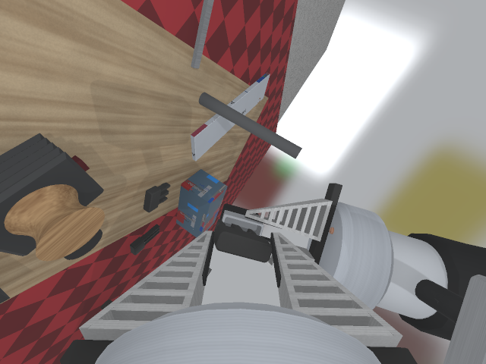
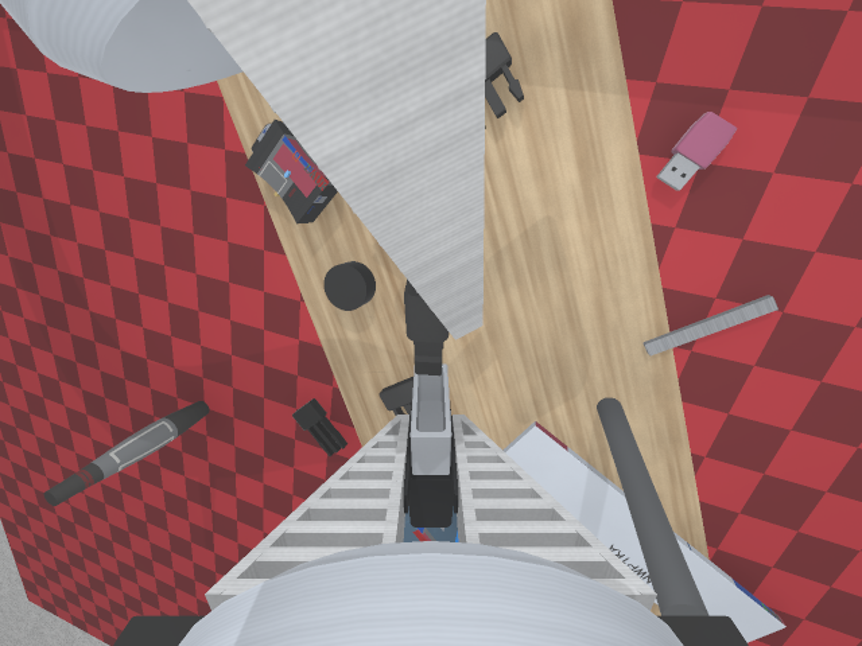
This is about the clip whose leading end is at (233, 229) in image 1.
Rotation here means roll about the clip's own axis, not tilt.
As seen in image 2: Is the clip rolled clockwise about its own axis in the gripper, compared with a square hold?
yes
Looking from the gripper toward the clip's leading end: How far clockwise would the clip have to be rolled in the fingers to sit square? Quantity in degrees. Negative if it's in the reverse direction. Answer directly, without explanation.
-20.2
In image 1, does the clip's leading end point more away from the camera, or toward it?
away
